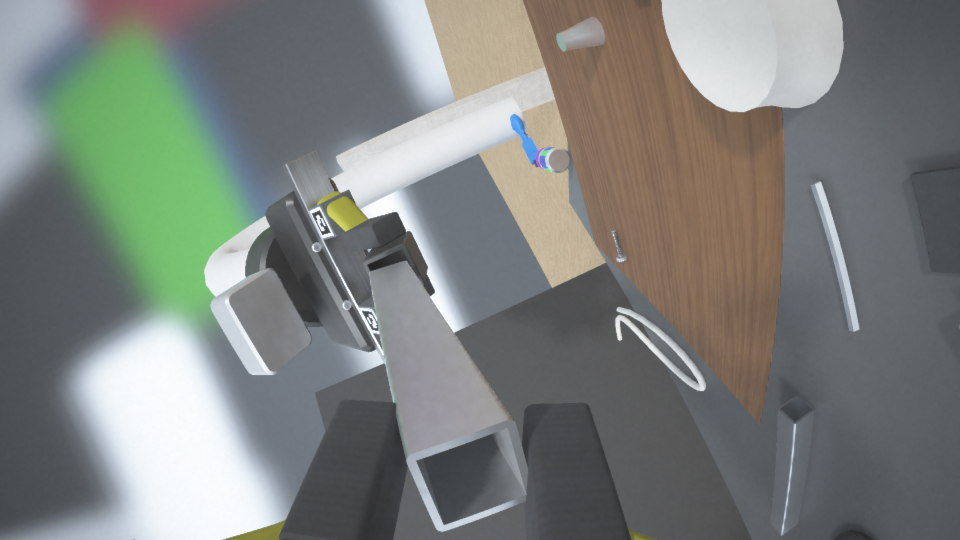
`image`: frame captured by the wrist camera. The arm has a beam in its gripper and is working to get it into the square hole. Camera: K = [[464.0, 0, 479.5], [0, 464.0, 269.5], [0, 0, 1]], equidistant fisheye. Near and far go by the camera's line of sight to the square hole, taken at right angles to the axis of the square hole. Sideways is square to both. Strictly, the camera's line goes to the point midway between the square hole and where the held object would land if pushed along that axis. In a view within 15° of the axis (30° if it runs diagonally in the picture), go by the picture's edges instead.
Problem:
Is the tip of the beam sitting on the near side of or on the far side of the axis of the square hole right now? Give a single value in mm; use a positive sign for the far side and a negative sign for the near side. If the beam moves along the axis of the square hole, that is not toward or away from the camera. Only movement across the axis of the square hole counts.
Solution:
0.4

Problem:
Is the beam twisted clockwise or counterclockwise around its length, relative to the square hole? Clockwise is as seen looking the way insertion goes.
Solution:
clockwise

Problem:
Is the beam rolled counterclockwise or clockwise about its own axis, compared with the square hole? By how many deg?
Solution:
clockwise, 9.3°

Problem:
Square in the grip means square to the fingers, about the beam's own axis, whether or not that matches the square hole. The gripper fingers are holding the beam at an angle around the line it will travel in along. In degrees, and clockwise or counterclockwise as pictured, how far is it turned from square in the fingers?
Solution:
14.6 degrees, counterclockwise

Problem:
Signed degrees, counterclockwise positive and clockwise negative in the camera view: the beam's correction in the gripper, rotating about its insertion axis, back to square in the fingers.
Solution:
-14.6°

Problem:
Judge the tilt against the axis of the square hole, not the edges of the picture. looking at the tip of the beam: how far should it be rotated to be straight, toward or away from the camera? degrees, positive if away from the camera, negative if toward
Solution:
-10.0°

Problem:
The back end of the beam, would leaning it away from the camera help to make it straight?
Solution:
Yes

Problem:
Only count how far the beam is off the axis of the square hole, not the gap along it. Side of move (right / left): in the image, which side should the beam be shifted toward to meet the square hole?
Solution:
Left

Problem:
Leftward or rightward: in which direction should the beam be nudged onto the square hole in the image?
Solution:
Leftward
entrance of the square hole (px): [393, 274]
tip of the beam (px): [393, 285]
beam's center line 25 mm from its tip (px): [400, 303]
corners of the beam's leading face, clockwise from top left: [368, 272], [407, 259], [418, 297], [380, 309]
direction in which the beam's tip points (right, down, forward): [-0.27, -0.19, 0.94]
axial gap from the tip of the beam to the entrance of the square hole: 9.9 mm
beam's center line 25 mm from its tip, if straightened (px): [383, 310]
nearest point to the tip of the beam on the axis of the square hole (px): [390, 282]
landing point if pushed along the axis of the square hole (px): [396, 276]
